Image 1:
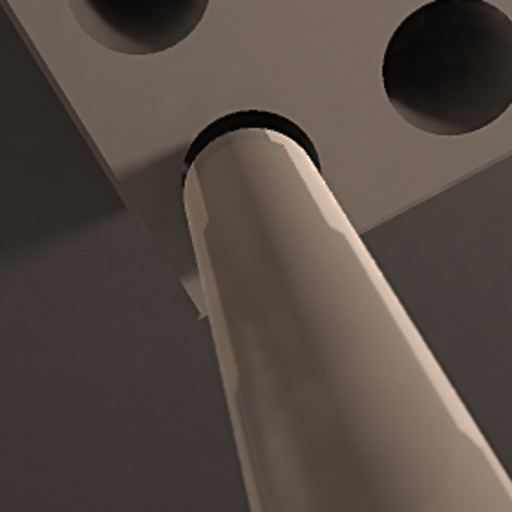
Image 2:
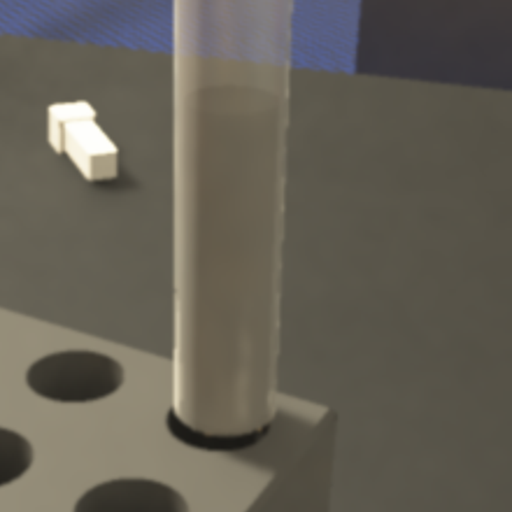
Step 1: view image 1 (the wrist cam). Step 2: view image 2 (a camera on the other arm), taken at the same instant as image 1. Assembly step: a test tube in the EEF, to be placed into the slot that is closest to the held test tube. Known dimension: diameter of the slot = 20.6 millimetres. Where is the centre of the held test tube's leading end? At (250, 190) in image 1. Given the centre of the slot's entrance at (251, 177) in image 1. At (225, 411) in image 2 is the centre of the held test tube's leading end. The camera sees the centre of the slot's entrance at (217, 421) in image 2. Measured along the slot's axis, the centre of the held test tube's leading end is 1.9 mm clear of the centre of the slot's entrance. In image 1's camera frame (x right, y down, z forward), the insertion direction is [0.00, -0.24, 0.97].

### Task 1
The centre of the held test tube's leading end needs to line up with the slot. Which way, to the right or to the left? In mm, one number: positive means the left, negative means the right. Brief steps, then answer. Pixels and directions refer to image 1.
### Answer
Leading end at (250, 190), slot at (251, 177)
Gap along the axis ≈ 1.9 mm
Pushed straight in, it lands at (248, 186)
Its miss has a component of 4.9 px to the left
Scale that way ≈ 6.79 px/mm
Offset = 4.9 / 6.79 = 0.7 mm
Final answer: -0.7
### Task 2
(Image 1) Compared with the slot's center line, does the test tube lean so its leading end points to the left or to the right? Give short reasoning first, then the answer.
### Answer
Leading end at (250, 190)
50 mm back along its center line: (322, 369)
If it were straight, that would be at (302, 367)
The difference has a component of 18.3 px to the right
At about 10.19 px/mm, that's 18.3 / 10.19 = 1.8 mm
Its back end leans asin(1.8 / 50) = 2° that way, so its leading end points to the left
Final answer: left
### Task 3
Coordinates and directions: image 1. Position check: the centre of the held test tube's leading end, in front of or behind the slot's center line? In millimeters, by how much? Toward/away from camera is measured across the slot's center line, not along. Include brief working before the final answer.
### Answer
Image 1: leading end at (250, 190), slot at (251, 177)
Image 2: leading end at (225, 411), slot at (217, 421)
Let g be the gap along the axis, d the offset away from image 1's camera, and s the offset to the right in image 1
s ≈ -0.7 mm
In image 1 it looks 1.8 mm out along the axis: 0.35 g + 0.94 d + 0.01 s = 1.8
In image 2 it looks 1.9 mm out along the axis: 0.83 g + 0.44 d + 0.35 s = 1.9
Solving: g = 2.0 mm, d = 1.2 mm
Final answer: 1.2 mm behind
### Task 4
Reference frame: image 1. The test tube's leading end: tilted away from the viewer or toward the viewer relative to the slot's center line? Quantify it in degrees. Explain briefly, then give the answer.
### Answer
Leading end at (250, 190)
50 mm back along its center line: (322, 369)
If it were straight, that would be at (302, 367)
The difference has a component of 7.6 px away from the viewer
At about 9.15 px/mm, that's 7.6 / 9.15 = 0.8 mm
Its back end leans asin(0.8 / 50) = 1° that way, so its leading end points toward the viewer
Final answer: 1 degree toward
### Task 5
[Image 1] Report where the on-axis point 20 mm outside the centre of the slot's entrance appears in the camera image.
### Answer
(267, 229)
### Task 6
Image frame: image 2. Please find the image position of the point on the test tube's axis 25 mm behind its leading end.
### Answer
(227, 297)
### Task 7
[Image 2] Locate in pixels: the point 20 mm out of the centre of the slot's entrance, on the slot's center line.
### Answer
(221, 333)
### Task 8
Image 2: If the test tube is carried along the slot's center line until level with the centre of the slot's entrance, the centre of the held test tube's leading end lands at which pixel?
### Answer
(224, 420)
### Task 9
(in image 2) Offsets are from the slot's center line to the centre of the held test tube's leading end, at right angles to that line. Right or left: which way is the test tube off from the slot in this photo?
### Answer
It's off to the right.
